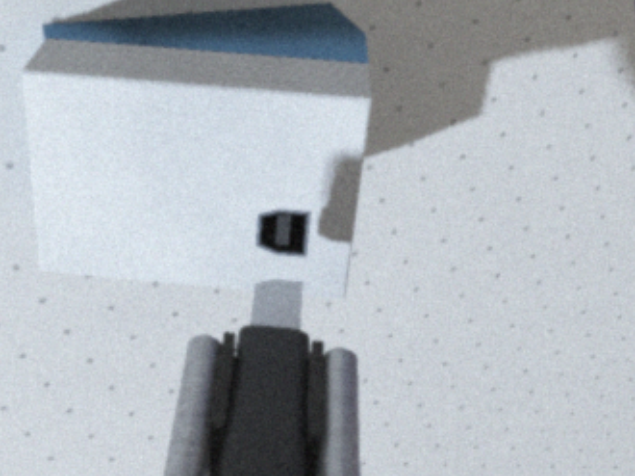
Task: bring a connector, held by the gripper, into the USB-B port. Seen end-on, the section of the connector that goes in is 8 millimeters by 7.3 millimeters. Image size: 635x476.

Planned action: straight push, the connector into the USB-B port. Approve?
Yes. It's lined up and straight, so push it straight in.
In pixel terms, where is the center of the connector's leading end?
[277, 298]
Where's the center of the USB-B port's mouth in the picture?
[282, 232]
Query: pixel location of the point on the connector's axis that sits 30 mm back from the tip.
[263, 458]
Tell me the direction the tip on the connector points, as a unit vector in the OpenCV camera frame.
[0.09, -0.47, 0.88]
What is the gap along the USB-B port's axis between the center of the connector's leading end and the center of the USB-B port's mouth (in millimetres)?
17.2 mm
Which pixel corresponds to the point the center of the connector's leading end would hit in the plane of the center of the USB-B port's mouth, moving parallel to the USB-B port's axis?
[283, 232]
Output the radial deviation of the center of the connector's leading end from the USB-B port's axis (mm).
0.1 mm
